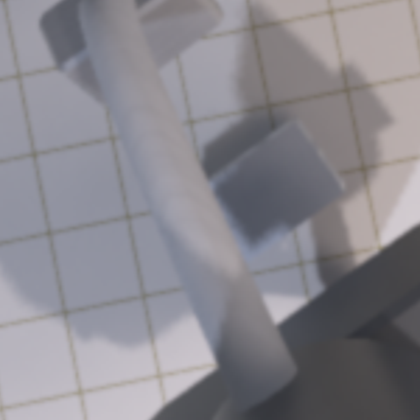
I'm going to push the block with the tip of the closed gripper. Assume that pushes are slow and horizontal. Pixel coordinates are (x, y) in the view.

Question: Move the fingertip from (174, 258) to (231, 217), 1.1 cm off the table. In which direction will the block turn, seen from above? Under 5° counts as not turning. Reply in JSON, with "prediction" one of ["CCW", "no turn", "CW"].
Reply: {"prediction": "no turn"}
